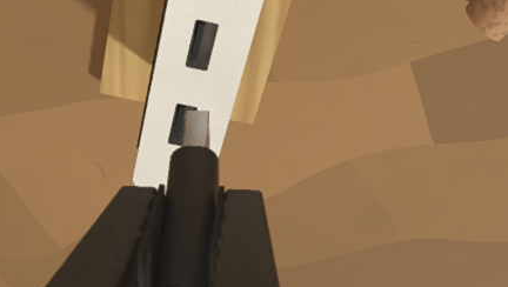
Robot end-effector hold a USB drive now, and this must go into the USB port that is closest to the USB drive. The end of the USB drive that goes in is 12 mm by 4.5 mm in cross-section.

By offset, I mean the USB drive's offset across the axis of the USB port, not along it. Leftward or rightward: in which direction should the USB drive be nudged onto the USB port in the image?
Leftward
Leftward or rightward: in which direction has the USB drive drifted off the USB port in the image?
Rightward
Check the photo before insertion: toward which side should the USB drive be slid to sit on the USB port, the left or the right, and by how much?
The left, 1 mm
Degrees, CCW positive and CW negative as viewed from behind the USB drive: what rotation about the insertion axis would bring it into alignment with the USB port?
-13°
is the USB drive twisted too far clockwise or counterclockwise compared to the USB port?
counterclockwise
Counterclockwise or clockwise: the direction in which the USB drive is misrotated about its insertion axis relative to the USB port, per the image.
counterclockwise
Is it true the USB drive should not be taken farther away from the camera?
Yes
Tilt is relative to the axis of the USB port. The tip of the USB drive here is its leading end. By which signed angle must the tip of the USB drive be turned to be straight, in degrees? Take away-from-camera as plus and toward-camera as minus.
-2°
